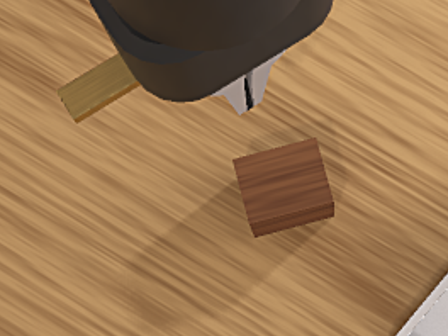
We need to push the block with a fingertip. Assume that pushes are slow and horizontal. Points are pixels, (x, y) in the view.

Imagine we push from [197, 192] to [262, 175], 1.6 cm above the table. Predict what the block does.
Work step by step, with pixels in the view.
In the view, it goes mostly right.
The center of mass is at [284, 188].
The push's line passes above the center of mass.
Pushing right, above the center of mass, turns it clockwise.
Answer: It slides, and turns clockwise by about 20° (seen from above).
